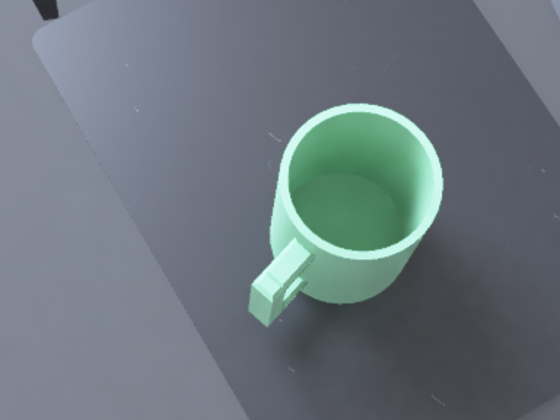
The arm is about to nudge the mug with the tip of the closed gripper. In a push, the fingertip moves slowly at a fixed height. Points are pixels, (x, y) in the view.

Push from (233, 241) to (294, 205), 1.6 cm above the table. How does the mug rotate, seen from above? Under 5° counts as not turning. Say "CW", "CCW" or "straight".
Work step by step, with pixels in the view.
In the view, it goes mostly right.
The center of mass is at (339, 223). Projected to the push's height, it's at (334, 236).
The push's line passes above the center of mass.
Pushing right, above the center of mass, turns it clockwise.
Answer: CW
